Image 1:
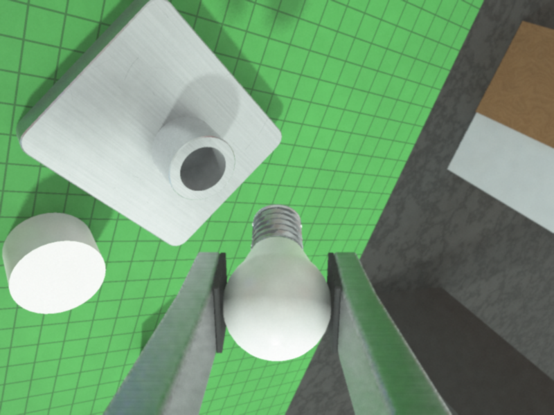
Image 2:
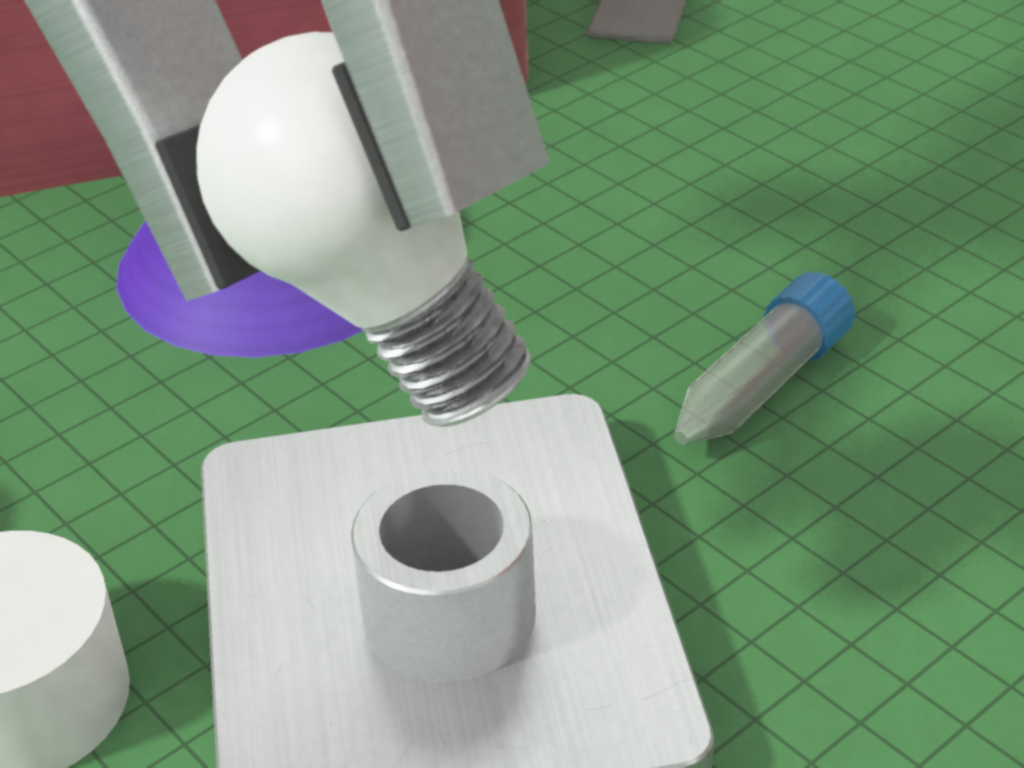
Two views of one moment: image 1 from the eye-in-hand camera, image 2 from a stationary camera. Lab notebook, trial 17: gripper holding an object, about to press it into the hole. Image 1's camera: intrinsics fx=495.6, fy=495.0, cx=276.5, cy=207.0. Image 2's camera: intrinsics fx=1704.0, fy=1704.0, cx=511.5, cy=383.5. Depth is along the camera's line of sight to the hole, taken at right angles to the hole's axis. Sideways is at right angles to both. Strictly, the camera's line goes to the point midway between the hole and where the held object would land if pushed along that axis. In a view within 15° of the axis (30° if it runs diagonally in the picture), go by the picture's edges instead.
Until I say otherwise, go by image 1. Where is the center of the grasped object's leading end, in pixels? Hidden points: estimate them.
[276, 221]

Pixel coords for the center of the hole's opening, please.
[203, 169]

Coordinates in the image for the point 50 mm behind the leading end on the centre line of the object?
[276, 344]

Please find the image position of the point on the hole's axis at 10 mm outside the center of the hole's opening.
[214, 181]

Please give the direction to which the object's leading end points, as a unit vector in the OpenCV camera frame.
[0.00, -0.63, 0.78]

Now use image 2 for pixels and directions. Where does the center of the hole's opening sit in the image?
[441, 526]

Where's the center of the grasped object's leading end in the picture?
[479, 388]

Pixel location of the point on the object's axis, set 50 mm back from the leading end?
[261, 67]

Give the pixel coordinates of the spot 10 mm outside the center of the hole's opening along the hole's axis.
[437, 477]

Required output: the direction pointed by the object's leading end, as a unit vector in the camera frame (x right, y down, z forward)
[0.51, 0.76, 0.39]

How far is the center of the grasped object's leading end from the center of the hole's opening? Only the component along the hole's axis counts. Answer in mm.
35.0 mm

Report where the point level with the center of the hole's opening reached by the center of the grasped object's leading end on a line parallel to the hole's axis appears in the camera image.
[491, 576]

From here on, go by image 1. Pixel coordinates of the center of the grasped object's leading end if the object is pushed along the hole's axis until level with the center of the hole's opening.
[231, 174]

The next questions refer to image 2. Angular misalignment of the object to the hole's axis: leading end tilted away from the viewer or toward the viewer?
Toward

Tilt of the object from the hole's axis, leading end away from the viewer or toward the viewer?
Toward

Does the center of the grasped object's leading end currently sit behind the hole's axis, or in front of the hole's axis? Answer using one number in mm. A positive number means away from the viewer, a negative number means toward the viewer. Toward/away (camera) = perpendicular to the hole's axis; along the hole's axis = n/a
-11.0

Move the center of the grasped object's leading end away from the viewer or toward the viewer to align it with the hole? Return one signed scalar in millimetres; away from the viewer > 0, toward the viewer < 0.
11.0

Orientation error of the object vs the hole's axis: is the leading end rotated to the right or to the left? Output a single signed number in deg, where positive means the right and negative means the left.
27.5

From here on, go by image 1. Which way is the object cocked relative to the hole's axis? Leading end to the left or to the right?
Right

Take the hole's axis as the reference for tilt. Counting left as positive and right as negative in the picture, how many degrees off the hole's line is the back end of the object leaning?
27.2°
